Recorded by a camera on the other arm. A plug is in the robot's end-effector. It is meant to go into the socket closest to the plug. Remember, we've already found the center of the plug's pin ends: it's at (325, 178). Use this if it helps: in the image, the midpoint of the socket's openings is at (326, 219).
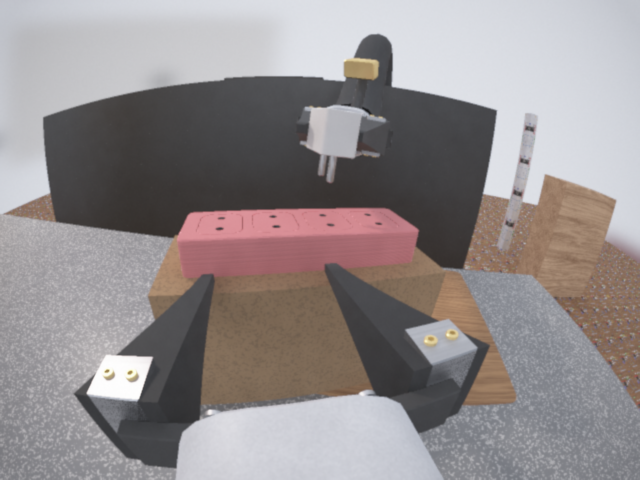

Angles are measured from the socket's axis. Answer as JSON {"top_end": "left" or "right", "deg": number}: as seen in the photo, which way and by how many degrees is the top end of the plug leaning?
{"top_end": "right", "deg": 3.5}

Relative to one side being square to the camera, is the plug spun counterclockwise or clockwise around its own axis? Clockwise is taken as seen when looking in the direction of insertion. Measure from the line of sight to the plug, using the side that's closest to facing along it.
counterclockwise

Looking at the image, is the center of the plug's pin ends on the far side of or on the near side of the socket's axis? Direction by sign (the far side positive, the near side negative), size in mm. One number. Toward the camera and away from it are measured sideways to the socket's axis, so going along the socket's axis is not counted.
-0.3

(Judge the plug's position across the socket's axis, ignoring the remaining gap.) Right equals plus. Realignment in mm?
3.2 mm

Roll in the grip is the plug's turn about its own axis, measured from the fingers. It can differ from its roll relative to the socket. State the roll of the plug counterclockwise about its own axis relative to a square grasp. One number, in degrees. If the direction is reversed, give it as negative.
26.8

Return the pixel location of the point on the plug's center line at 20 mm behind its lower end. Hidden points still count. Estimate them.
(329, 148)

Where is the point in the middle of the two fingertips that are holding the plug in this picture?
(328, 131)

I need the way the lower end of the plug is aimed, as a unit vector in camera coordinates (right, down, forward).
[-0.13, 0.90, 0.41]

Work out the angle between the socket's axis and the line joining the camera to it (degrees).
70.4

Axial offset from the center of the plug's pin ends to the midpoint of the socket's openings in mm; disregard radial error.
28.9 mm

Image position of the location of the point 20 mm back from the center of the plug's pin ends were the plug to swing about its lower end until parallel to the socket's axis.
(327, 148)

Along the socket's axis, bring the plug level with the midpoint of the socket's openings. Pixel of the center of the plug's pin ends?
(321, 219)
